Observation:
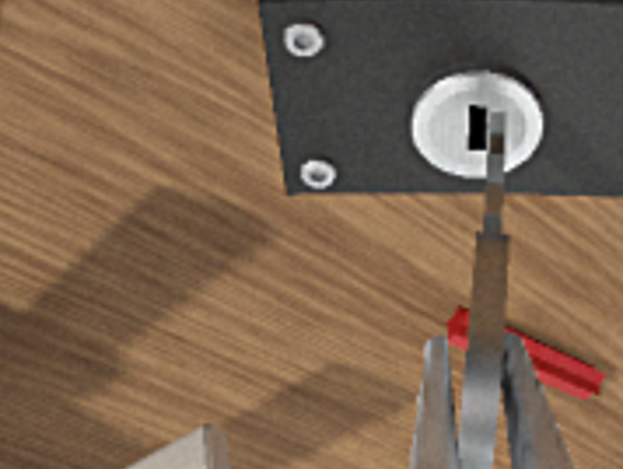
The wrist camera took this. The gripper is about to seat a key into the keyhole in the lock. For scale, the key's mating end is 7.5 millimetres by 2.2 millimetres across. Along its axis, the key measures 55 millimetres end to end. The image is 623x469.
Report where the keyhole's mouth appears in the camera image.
(477, 128)
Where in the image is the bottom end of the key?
(497, 118)
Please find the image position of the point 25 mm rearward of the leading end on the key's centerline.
(490, 252)
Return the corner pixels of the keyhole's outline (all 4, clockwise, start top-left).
(469, 105), (488, 105), (485, 150), (467, 150)
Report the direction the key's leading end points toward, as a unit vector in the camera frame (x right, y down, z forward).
[0.18, -0.85, 0.50]
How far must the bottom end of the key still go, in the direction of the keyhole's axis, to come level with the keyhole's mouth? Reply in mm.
2 mm
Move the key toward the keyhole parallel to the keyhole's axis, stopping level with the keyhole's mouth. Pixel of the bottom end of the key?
(496, 109)
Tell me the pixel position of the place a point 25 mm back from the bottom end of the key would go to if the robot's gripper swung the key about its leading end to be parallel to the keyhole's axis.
(517, 253)
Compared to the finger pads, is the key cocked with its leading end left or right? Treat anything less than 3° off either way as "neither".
Right
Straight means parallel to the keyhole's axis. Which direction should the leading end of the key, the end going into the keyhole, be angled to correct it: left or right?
left
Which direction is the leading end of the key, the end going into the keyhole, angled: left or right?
right
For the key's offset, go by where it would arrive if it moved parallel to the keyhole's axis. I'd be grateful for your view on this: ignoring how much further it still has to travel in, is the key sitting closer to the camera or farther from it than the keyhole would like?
closer
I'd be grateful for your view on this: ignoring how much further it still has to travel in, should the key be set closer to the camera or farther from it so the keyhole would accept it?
farther
